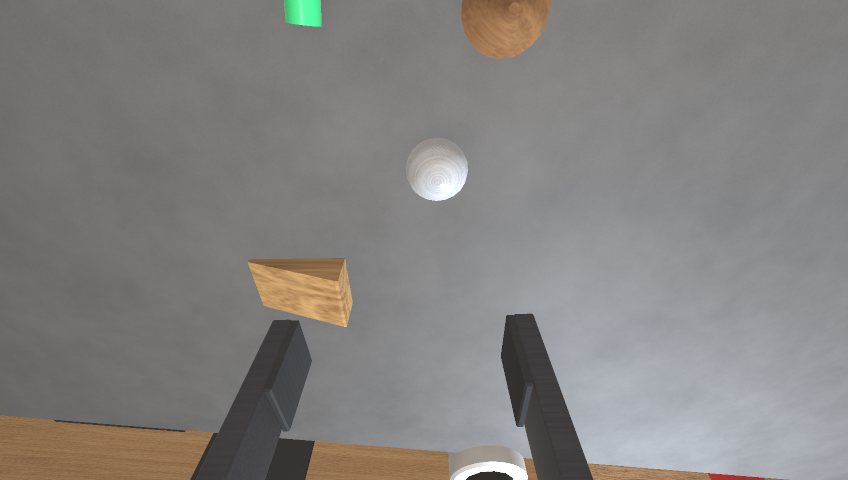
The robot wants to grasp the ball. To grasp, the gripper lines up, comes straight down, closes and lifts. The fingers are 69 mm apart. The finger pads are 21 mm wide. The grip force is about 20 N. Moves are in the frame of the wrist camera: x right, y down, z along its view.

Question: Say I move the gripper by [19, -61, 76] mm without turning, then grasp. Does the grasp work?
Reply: Yes.

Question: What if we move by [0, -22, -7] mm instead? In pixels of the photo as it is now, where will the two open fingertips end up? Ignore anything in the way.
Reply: [299, 281] and [507, 276]
